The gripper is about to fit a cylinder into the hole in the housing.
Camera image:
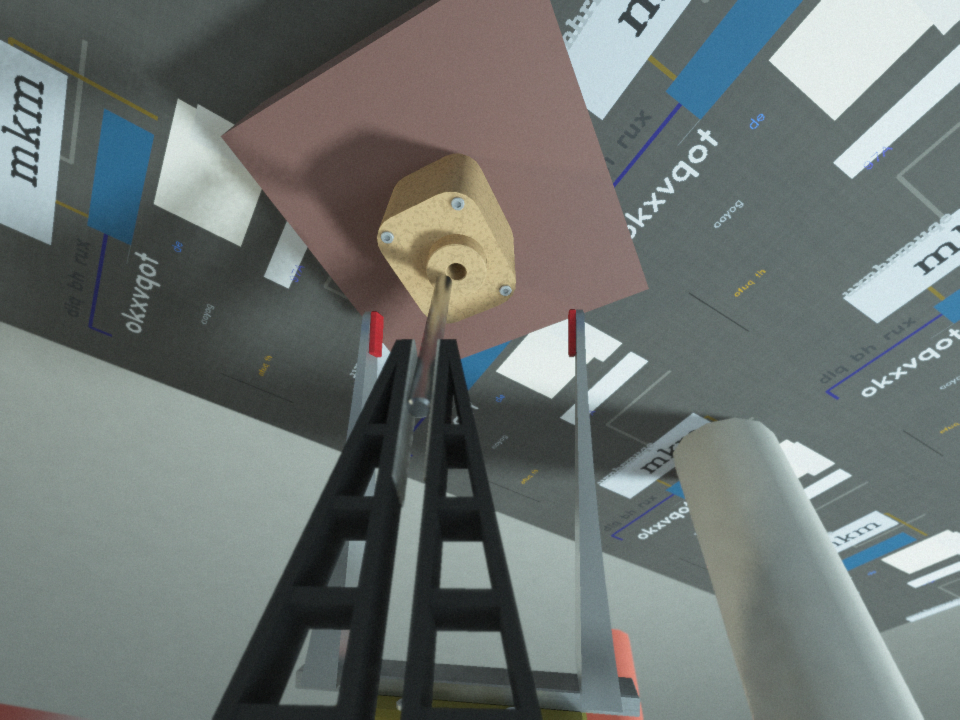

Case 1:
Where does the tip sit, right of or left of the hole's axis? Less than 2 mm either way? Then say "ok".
left
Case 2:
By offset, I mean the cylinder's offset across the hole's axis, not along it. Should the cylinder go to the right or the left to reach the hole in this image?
The right
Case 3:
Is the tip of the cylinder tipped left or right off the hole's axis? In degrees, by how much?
right, 1°
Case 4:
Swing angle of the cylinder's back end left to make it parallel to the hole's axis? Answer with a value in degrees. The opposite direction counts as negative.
-1
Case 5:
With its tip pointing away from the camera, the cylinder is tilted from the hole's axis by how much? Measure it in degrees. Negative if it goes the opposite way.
+9
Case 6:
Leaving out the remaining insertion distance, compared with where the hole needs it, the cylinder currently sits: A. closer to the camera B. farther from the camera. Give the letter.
B
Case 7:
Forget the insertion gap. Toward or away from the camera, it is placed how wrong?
Too far away from the camera
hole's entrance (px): (456, 272)
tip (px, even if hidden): (444, 281)
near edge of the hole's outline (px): (457, 263)
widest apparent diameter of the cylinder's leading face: 13 px
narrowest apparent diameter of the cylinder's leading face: 12 px
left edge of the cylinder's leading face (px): (437, 281)
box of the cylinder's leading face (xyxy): [437, 276, 450, 287]
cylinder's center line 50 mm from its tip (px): (429, 355)
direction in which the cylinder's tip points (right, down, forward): [0.02, -0.52, 0.85]
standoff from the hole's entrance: 1.4 mm
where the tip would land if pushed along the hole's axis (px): (444, 279)
